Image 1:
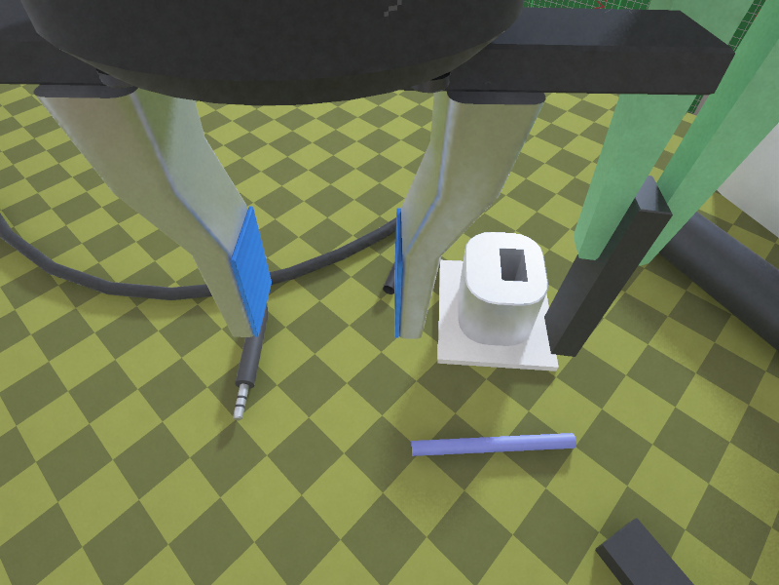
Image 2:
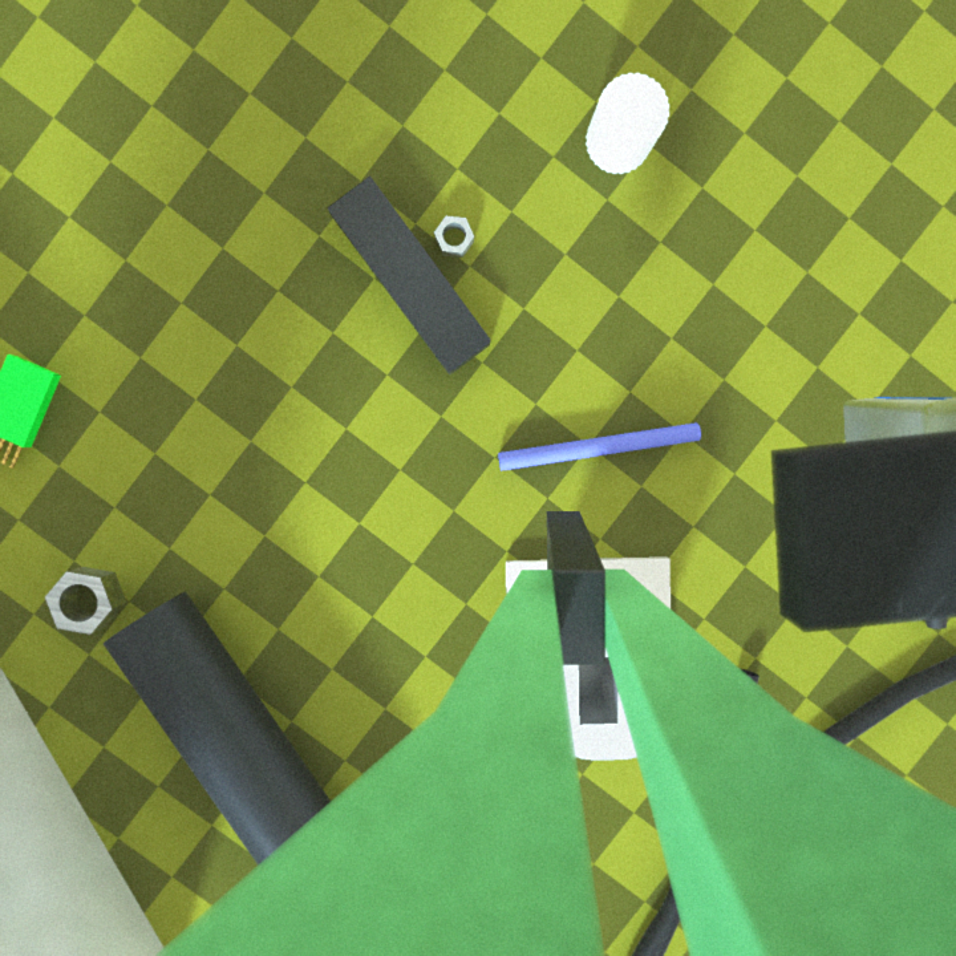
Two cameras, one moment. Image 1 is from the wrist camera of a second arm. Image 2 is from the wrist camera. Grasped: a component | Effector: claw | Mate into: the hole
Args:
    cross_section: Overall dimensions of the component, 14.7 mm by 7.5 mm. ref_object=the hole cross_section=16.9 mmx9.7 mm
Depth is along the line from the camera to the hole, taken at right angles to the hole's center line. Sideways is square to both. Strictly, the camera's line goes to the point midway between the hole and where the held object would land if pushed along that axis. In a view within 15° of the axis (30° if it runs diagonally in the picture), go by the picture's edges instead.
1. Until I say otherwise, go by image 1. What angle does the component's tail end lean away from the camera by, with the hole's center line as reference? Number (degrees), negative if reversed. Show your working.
Tip at (558, 336)
50 mm back along its center line: (634, 211)
If it were straight, that would be at (616, 218)
The difference has a component of 13.0 px farther from the camera
At about 2.71 px/mm, that's 13.0 / 2.71 = 4.8 mm
Its tail end leans asin(4.8 / 50) = 6° that way, so its tip points closer to the camera
So: 6
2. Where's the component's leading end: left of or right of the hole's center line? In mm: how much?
22.6 mm right
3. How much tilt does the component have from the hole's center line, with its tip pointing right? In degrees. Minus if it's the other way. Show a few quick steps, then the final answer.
Tip at (558, 336)
50 mm back along its center line: (634, 211)
If it were straight, that would be at (616, 218)
The difference has a component of 16.4 px right
At about 4.63 px/mm, that's 16.4 / 4.63 = 3.5 mm
Its tail end leans asin(3.5 / 50) = 4° that way, so its tip points left
So: -4
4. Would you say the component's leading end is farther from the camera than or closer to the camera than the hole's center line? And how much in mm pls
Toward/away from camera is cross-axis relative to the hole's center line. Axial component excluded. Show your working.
Image 1: tip at (558, 336), hole at (513, 264)
Image 2: tip at (563, 542), hole at (598, 690)
Let g be the gap along the axis, d the offset away from image 1's camera, and s the offset to the right in image 1
s ≈ 22.6 mm
In image 1 it looks -18.6 mm out along the axis: 0.69 g + 0.72 d - 0.06 s = -18.6
In image 2 it looks 9.5 mm across the axis (right is positive): -0.75 d - 0.66 s = 9.5
Solving: g = 9.0 mm, d = -32.6 mm
So: 32.6 mm closer
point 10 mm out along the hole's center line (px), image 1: (518, 246)
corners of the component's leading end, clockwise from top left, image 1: (543, 317), (566, 320), (574, 357), (550, 354)
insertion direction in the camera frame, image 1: [0.02, 0.63, 0.78]
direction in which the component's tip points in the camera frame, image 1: [-0.09, 0.67, 0.74]
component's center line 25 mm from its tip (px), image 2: (569, 568)
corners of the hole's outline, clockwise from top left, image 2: (578, 657), (617, 656), (618, 723), (579, 724)
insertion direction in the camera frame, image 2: [-0.02, -0.04, 1.00]
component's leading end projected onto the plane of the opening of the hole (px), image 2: (557, 537)
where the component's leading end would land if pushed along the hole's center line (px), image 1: (551, 352)
